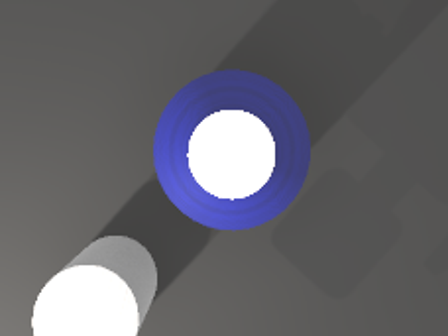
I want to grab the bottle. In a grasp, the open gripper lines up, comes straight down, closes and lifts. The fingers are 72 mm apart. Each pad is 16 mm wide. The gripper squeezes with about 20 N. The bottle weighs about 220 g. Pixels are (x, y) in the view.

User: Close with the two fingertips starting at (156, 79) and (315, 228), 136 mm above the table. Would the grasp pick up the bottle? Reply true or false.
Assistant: true
